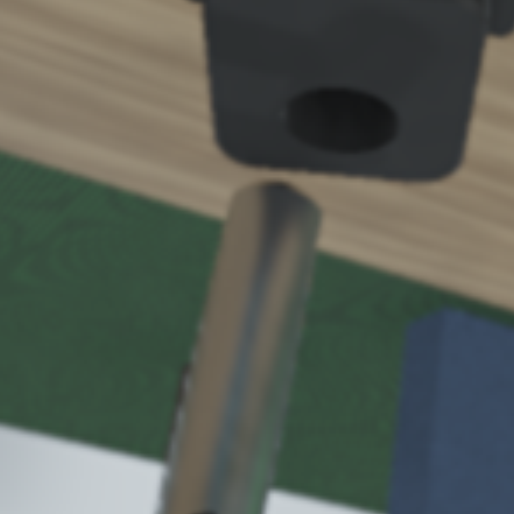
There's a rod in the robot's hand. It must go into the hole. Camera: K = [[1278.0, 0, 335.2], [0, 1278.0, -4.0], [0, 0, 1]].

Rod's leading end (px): (279, 196)
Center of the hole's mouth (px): (341, 121)
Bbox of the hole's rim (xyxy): [282, 87, 400, 153]
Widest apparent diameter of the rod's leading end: 66 px
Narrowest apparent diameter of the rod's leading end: 30 px
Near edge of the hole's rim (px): (346, 87)
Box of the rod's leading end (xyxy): [247, 179, 311, 212]
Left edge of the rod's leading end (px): (246, 189)
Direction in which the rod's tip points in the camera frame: [0.17, -0.79, 0.59]
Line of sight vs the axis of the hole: 57°
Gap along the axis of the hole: 1.5 mm
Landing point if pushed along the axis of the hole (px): (280, 186)
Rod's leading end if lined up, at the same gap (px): (339, 131)
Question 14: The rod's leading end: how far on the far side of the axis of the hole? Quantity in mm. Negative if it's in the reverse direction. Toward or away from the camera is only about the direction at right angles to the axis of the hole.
17.2
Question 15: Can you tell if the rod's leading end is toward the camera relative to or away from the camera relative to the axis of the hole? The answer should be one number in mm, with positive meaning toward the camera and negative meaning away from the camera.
-17.2
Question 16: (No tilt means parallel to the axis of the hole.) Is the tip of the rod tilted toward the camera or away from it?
toward
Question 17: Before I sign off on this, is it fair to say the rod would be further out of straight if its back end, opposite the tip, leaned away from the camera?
Yes
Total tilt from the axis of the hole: 5°
